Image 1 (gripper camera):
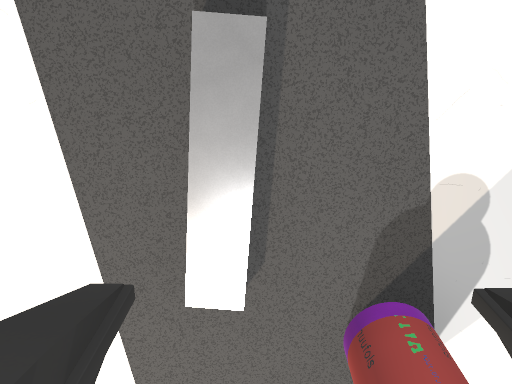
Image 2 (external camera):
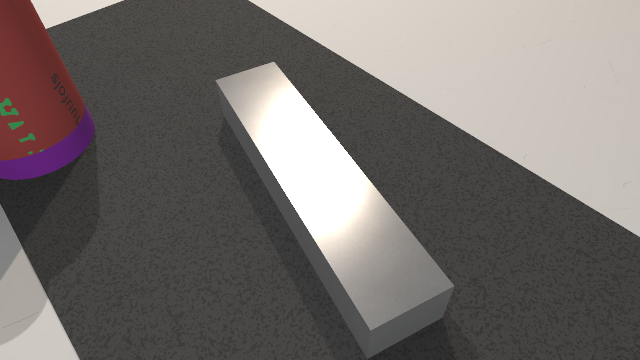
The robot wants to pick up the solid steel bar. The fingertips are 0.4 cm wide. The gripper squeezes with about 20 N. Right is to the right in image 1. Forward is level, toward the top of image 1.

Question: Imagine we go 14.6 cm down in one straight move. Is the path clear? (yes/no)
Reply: no
